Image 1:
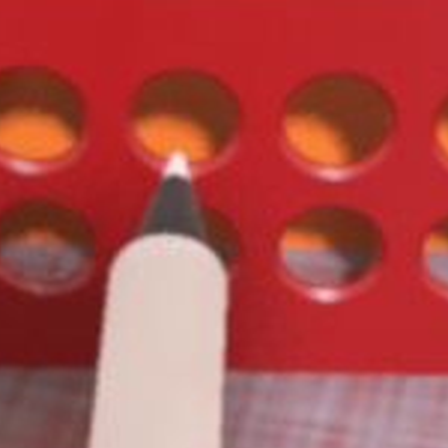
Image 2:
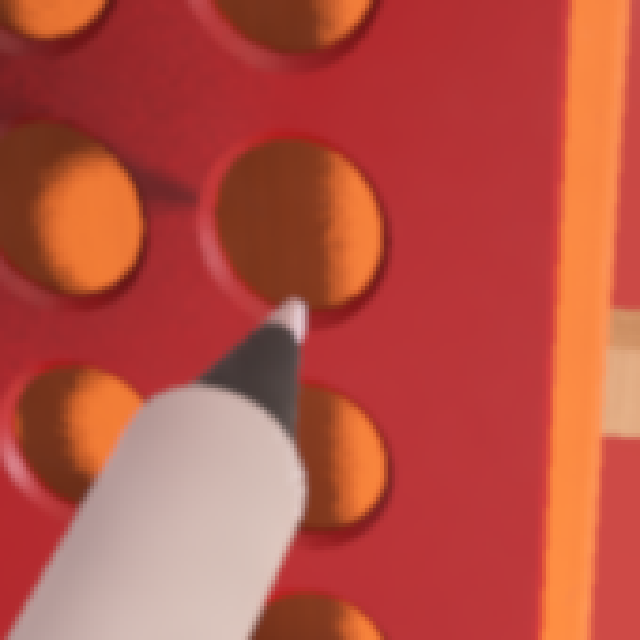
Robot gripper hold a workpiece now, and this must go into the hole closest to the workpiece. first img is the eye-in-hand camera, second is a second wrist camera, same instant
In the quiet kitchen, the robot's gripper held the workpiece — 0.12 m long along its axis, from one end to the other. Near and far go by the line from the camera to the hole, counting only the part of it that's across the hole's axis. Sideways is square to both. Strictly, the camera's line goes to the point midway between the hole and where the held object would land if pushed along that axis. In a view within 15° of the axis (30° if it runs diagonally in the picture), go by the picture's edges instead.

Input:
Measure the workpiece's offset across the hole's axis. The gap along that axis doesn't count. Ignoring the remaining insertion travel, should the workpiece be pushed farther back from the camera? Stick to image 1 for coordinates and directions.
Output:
Yes.
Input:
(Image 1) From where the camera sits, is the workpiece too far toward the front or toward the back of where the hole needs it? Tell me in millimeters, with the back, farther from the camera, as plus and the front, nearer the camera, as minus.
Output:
-2.5 mm
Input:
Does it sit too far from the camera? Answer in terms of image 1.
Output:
No.
